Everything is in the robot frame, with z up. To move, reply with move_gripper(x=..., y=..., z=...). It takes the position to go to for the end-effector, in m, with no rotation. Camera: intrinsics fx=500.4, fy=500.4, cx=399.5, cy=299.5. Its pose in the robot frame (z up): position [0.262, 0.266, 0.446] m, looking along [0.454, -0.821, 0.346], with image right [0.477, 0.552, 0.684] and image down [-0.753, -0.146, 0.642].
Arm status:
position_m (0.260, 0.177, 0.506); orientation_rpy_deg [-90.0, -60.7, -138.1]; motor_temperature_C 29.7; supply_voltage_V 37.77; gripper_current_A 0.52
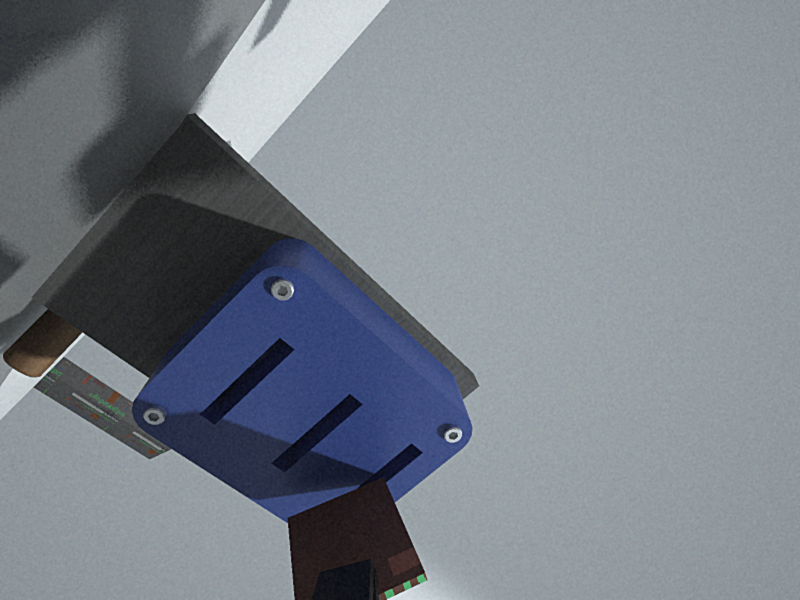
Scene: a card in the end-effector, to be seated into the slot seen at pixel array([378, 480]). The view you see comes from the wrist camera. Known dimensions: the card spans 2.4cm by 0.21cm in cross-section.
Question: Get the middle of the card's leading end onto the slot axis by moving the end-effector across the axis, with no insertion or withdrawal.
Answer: move_gripper(x=0.267, y=0.183, z=0.511)
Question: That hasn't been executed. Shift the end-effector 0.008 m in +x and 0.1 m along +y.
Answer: move_gripper(x=0.268, y=0.277, z=0.506)
